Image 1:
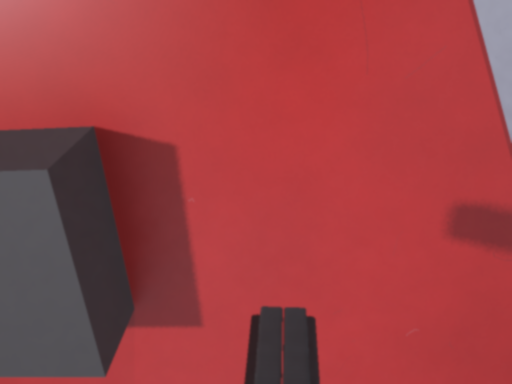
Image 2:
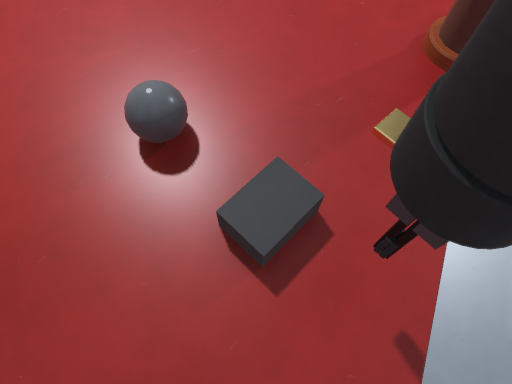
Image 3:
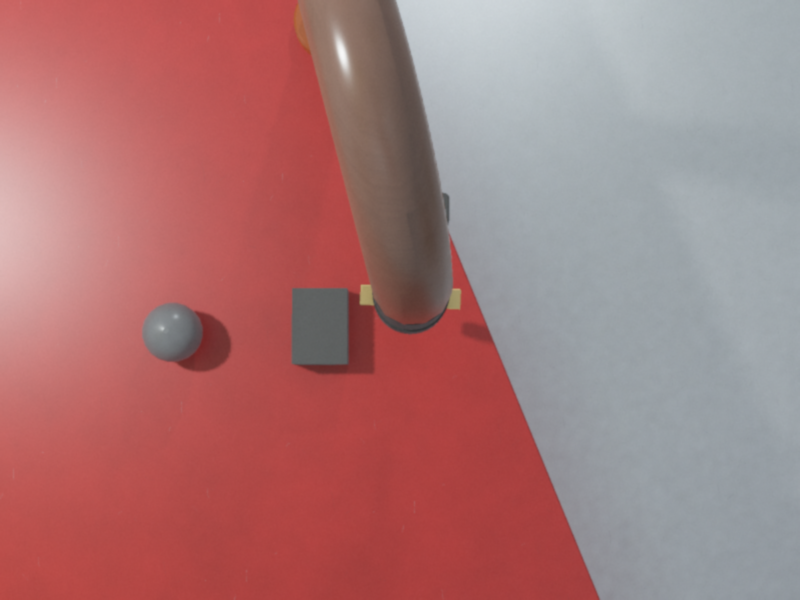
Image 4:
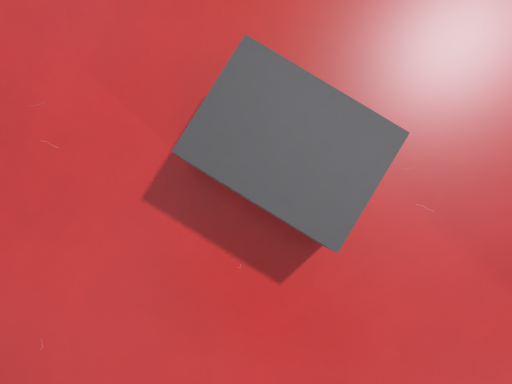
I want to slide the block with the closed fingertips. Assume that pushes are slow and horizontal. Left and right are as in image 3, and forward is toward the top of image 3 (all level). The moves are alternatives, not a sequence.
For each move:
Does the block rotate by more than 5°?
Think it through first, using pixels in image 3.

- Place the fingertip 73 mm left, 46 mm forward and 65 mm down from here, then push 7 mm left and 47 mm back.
Center of mass: (320, 326)
Path: (342, 269) to (336, 311)
Looking along the push, its line passes 14 mm left of the center of mass.
Pushing on the left turns it clockwise.
Answer: Yes

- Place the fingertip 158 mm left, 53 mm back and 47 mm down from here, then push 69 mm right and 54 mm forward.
Center of mass: (320, 326)
Path: (263, 358) to (326, 309)
Looking along the push, its line passes 10 mm left of the center of mass.
Pushing on the left turns it clockwise.
Answer: Yes

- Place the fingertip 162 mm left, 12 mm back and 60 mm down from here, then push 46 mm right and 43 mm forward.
Center of mass: (320, 326)
Path: (261, 321) to (304, 282)
Looking along the push, its line passes 49 mm left of the center of mass.
Pushing on the left turns it clockwise.
Answer: Yes

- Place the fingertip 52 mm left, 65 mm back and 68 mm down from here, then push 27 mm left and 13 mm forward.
Center of mass: (320, 326)
Path: (362, 369) to (337, 357)
Looking along the push, its line passes 22 mm left of the center of mass.
Pushing on the left turns it clockwise.
Answer: Yes

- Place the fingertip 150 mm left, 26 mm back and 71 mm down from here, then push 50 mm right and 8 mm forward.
Center of mass: (320, 326)
Path: (273, 334) to (318, 327)
The line of the push goes through the center of mass.
That leaves almost no lever to turn it.
Answer: No

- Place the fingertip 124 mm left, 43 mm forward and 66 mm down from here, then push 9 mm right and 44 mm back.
Center of mass: (320, 326)
Path: (297, 272) to (305, 312)
Looking along the push, its line passes 13 mm right of the center of mass.
Pushing on the right turns it counterclockwise.
Answer: Yes

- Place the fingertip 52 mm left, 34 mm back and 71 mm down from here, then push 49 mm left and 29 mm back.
Center of mass: (320, 326)
Path: (362, 342) to (317, 367)
Looking along the push, its line passes 37 mm left of the center of mass.
Pushing on the left turns it clockwise.
Answer: Yes
